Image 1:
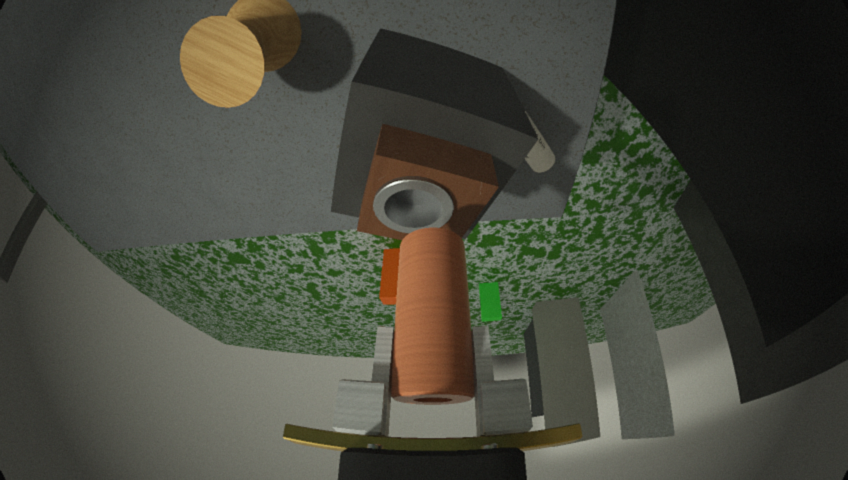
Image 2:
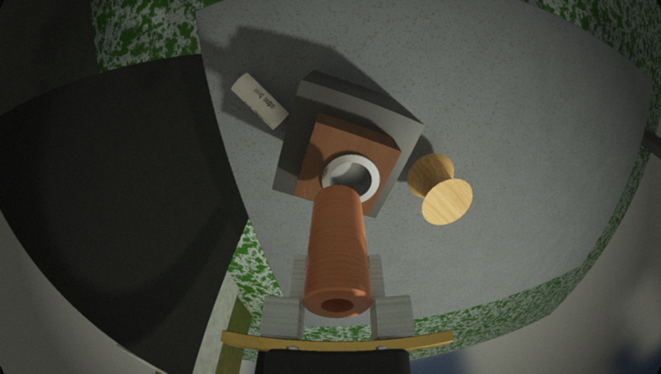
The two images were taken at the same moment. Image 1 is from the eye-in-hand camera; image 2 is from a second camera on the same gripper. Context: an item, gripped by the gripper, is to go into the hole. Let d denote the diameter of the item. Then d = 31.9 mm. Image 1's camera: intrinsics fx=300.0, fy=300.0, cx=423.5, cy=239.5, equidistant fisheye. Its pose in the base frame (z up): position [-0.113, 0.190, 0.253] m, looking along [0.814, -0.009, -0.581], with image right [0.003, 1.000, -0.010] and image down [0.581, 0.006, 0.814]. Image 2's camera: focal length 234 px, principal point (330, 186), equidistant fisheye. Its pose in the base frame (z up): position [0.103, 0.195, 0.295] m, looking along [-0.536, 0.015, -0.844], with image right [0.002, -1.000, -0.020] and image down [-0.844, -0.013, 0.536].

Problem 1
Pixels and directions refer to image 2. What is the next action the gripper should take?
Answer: Swing the item's tail end 3° nearer to the camera, pivoting on its tip. Shift the item 10.6 mm to the right and 0.9 mm nearer to the camera. Then slide it straight in.
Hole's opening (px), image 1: (413, 209)
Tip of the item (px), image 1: (432, 248)
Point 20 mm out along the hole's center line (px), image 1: (411, 239)
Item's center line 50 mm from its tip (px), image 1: (432, 346)
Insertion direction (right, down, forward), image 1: [0.01, -0.81, 0.58]
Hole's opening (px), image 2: (350, 181)
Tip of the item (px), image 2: (337, 204)
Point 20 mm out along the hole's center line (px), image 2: (352, 196)
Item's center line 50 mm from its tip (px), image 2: (337, 266)
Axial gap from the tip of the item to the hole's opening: 26.9 mm
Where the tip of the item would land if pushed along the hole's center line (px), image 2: (337, 183)
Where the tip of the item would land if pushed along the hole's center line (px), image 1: (432, 207)
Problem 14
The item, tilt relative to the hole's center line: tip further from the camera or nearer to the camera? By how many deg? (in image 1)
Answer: Further, 3°
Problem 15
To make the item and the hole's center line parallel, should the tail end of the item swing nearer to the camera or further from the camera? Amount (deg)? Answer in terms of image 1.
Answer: Further, 3°
